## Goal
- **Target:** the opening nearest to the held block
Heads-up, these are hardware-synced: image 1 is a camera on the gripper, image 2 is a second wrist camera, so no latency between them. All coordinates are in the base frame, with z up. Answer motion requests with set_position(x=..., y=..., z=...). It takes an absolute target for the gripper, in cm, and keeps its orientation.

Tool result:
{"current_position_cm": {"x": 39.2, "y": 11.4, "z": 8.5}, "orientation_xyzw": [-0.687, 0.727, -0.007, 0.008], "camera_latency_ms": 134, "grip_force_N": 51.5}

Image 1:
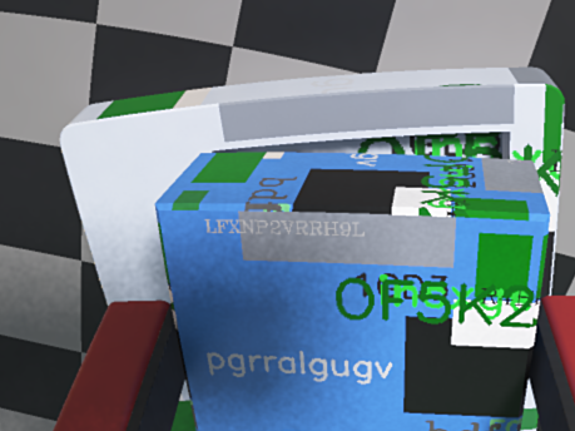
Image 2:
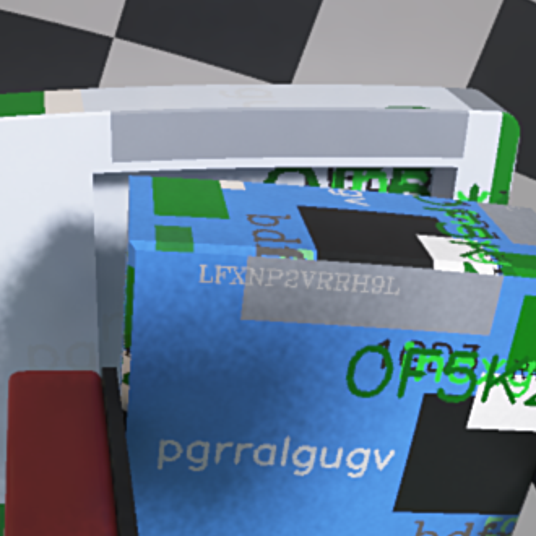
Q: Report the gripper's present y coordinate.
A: 11.4 cm

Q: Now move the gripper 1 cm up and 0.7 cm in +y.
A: set_position(x=39.2, y=12.1, z=9.5)

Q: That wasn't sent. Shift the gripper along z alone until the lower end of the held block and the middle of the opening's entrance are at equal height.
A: set_position(x=39.2, y=11.4, z=6.0)

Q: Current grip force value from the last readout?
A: 51.5 N
